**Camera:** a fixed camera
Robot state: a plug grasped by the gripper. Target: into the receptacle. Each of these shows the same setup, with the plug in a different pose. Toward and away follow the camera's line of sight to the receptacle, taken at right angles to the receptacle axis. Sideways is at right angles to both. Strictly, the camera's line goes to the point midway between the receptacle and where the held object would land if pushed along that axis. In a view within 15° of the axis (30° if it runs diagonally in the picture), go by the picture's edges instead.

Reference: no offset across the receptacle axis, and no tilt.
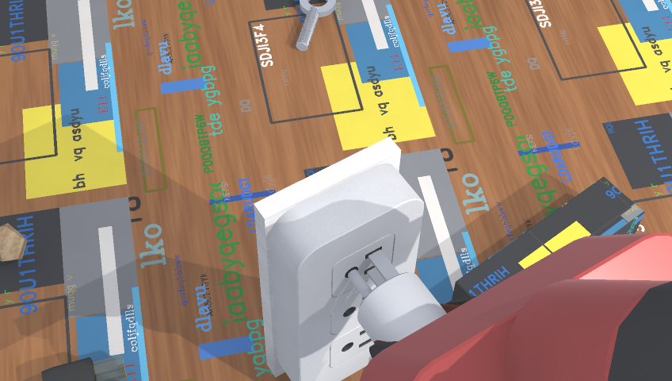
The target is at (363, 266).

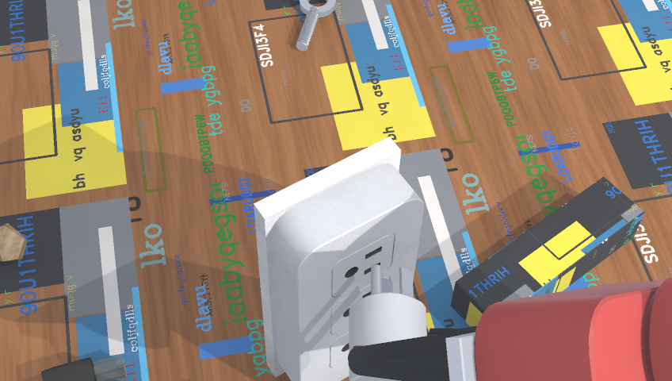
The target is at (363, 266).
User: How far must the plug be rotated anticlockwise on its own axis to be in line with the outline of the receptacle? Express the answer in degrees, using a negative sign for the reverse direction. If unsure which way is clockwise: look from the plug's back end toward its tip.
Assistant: +37
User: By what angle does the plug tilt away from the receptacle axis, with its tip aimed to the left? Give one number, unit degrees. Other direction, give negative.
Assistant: -32
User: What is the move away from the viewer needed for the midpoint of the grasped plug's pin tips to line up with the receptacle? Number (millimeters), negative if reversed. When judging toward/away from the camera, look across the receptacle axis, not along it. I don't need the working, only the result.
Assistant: +0.3

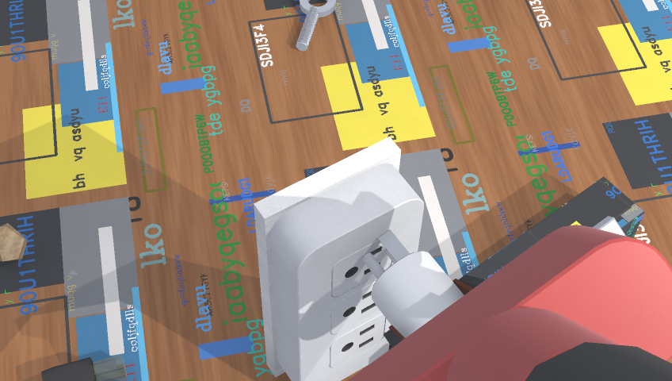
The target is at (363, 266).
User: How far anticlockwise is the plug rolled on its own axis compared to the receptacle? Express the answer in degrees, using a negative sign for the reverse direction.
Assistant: +17
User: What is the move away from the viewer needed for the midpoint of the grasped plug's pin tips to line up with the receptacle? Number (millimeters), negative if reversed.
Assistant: +7.3

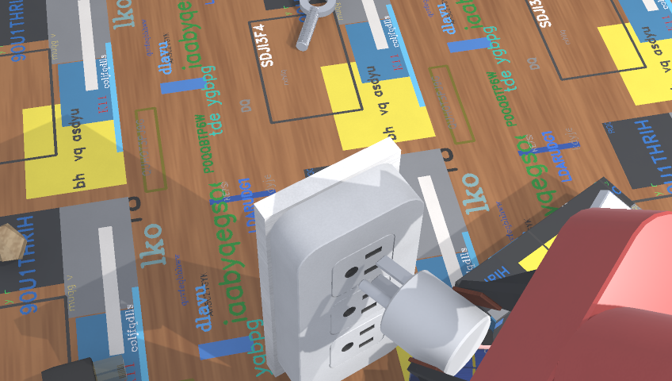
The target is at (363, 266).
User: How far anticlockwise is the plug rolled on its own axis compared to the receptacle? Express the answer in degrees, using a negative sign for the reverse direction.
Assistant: -10
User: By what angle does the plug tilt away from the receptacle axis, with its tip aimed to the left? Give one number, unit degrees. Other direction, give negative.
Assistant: +15
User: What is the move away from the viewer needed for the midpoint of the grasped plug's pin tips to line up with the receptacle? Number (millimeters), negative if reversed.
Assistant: +5.5

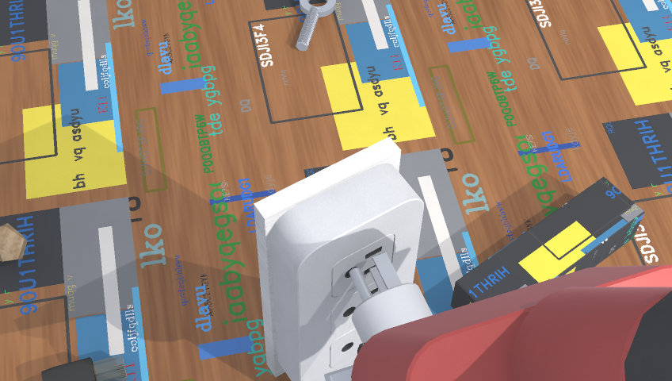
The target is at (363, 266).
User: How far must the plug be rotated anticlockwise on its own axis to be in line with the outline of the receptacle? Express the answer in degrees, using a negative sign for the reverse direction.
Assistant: -2
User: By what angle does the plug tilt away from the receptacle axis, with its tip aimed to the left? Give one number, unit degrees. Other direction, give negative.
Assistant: -11
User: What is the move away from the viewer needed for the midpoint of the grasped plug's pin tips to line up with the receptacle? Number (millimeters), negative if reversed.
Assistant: +5.4

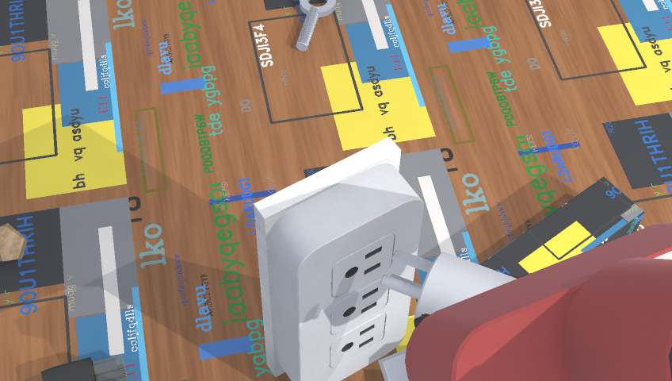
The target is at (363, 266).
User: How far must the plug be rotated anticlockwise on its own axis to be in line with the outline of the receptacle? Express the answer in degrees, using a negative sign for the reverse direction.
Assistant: +23
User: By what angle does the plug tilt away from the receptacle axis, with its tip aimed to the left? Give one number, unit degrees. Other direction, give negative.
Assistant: +31
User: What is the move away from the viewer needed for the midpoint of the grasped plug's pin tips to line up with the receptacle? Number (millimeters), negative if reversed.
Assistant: +15.4

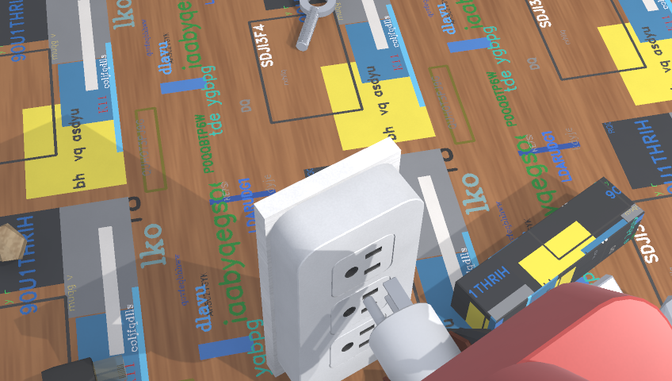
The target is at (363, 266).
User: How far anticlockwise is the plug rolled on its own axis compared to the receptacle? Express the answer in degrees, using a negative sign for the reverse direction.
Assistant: +7
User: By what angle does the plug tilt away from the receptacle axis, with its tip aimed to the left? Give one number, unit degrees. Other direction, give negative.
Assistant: -5
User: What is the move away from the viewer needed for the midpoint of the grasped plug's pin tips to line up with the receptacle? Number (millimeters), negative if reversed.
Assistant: -5.2

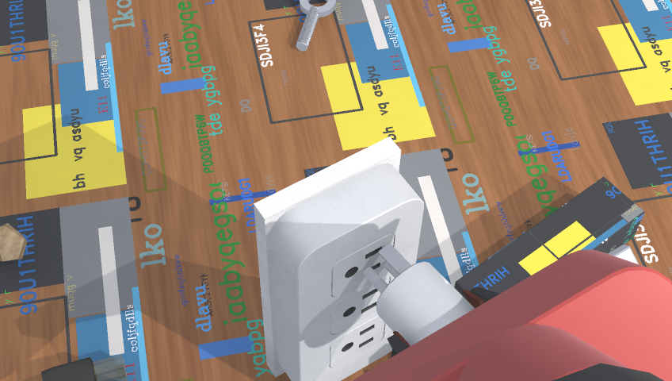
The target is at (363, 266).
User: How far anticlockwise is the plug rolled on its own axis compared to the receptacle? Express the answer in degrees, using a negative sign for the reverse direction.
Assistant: +14
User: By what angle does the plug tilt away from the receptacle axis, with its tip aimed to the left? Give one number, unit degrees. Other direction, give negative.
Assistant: +6
